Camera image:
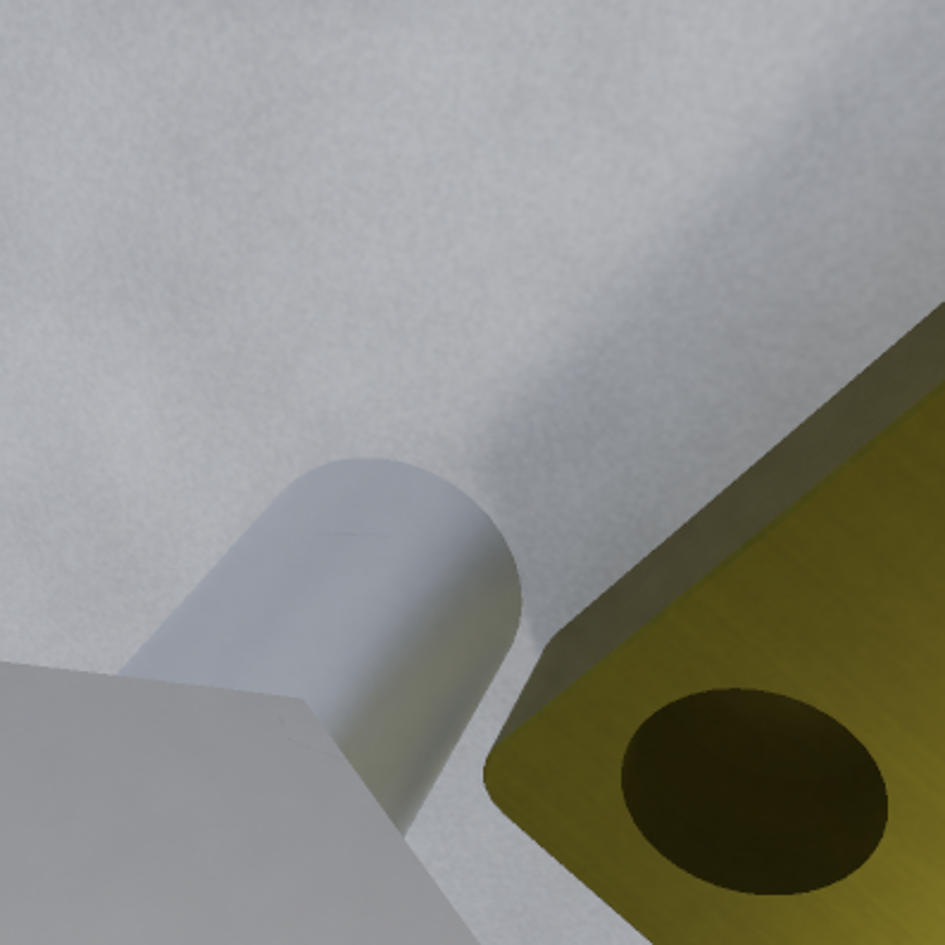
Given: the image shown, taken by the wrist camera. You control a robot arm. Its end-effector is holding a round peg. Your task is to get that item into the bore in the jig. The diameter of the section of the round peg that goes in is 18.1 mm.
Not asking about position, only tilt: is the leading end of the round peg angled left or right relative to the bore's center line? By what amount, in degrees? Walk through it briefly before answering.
Leading end at (383, 584)
10 mm back along its center line: (328, 661)
If it were straight, that would be at (328, 661)
The difference has a component of 0.0 px right
At about 16.49 px/mm, that's 0.0 / 16.49 = 0.0 mm
Its back end leans asin(0.0 / 10) = 0° that way
Answer: 0°

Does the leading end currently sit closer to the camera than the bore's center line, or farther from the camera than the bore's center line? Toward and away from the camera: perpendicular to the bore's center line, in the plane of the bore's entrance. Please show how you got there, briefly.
Leading end at (383, 584), bore at (749, 795)
Gap along the axis ≈ 17.1 mm
Pushed straight in, it lands at (461, 476)
Its miss has a component of 180.6 px closer to the camera
Scale that way ≈ 11.62 px/mm
Offset = 180.6 / 11.62 = 15.5 mm
Answer: closer

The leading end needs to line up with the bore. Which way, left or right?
right
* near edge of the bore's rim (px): (804, 702)
